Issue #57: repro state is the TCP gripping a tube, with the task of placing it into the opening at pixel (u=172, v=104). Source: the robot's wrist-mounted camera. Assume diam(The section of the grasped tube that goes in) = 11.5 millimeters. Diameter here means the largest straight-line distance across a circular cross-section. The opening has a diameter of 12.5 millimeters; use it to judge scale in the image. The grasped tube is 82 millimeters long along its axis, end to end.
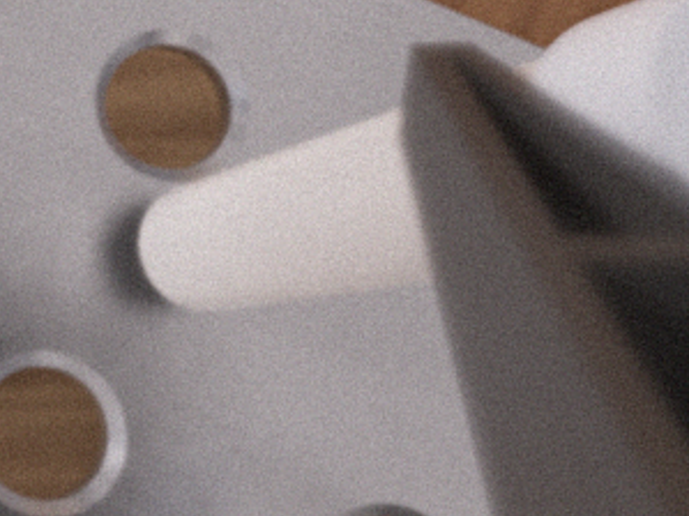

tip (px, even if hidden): [197, 248]
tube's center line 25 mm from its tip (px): [306, 222]
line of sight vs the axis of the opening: 17.8°
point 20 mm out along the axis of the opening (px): [238, 75]
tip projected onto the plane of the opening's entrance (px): [174, 252]
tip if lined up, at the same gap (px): [195, 94]
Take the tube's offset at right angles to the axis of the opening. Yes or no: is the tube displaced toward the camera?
Yes
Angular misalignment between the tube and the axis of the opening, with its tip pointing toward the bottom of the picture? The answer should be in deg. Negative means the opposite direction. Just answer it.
+1.2
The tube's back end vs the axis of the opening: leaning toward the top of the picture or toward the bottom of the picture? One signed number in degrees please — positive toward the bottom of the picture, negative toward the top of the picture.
-1.2
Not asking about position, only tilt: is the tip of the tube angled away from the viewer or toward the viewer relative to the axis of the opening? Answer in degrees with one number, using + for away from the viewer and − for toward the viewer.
-2.8
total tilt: 3.1°
